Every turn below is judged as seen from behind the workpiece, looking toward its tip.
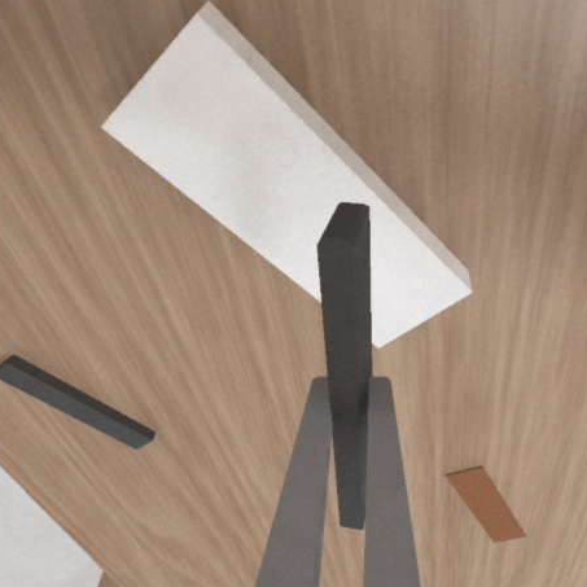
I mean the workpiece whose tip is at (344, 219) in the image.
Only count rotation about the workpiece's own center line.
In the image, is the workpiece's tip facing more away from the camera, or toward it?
toward

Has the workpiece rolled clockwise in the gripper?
no
